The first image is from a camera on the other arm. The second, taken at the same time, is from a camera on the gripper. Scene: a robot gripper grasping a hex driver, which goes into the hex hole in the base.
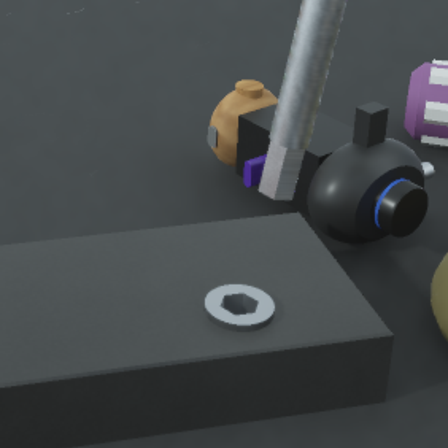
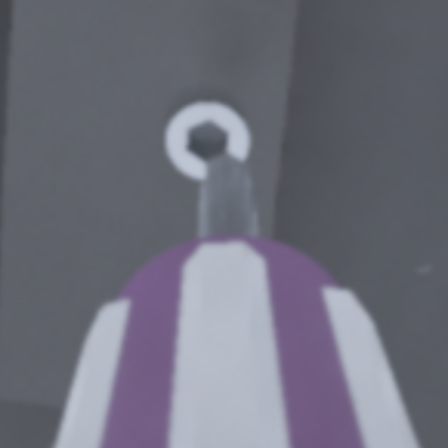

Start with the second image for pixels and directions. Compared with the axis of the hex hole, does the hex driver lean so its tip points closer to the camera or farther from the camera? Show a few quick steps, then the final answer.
Tip at (226, 174)
50 mm back along its center line: (229, 278)
If it were straight, that would be at (216, 351)
The difference has a component of 70.8 px closer to the camera
At about 8.71 px/mm, that's 70.8 / 8.71 = 8.1 mm
Its rear end leans asin(8.1 / 50) = 9° that way, so its tip points farther from the camera
=> Farther

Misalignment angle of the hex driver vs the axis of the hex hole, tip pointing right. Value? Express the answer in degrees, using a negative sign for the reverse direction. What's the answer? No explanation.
-1

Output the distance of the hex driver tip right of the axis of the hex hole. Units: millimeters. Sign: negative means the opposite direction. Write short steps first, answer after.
Tip at (226, 174), hex hole at (207, 141)
Gap along the axis ≈ 24.1 mm
Pushed straight in, it lands at (229, 117)
Its miss has a component of 20.0 px right
Scale that way ≈ 6.56 px/mm
Offset = 20.0 / 6.56 = 3.0 mm
=> 3.0

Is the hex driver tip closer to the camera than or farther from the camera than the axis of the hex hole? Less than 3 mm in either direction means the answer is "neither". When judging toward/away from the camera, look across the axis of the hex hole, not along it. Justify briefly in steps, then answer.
The second image: tip at (226, 174), hex hole at (207, 141)
The first image: tip at (275, 193), hex hole at (239, 303)
Let g be the gap along the axis, d the offset away from the second image's camera, and s the offset to the right in the second image
s ≈ 3.0 mm
In the second image it looks 4.2 mm out along the axis: 0.34 g + 0.94 d - 0.02 s = 4.2
In the first image it looks 19.1 mm out along the axis: 0.82 g - 0.21 d - 0.53 s = 19.1
Solving: g = 24.2 mm, d = -4.2 mm
=> Closer
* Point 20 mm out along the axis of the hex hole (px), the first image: (245, 208)
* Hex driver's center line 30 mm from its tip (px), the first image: (317, 28)
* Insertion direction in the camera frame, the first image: [0.02, 0.91, 0.40]
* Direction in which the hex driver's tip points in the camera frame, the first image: [-0.15, 0.91, 0.38]
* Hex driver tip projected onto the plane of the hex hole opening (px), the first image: (267, 310)

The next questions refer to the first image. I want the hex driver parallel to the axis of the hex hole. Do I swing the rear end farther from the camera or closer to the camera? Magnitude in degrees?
Closer, 3 degrees

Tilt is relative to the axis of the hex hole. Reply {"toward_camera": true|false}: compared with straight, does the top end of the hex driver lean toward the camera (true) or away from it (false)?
{"toward_camera": false}
